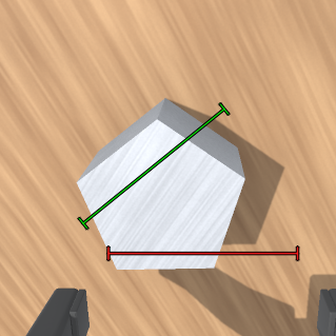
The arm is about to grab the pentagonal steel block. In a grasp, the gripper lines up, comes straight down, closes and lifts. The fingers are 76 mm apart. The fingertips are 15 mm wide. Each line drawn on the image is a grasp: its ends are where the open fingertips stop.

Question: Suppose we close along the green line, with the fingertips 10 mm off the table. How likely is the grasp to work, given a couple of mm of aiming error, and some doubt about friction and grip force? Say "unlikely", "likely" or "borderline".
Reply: likely
